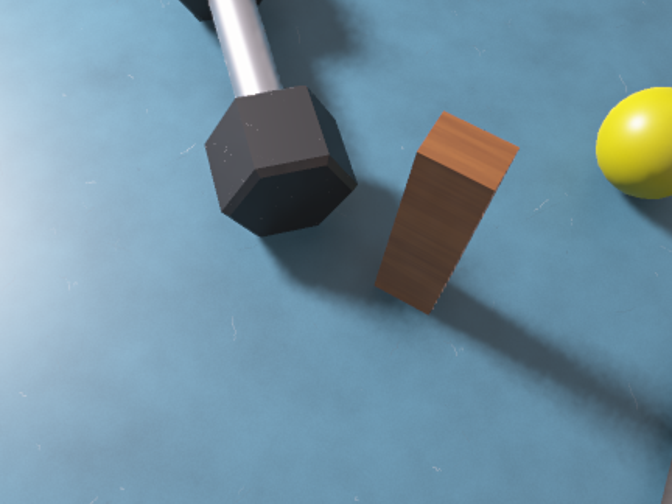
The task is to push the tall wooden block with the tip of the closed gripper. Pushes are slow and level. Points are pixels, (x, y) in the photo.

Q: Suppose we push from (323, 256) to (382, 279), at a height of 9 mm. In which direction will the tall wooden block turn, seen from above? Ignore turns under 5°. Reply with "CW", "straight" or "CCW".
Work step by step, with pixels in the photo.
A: In the photo, it goes mostly right.
The center of mass is at (435, 227). Projected to the push's height, it's at (414, 274).
The push's line passes below the center of mass.
Pushing right, below the center of mass, turns it counterclockwise.
Answer: CCW
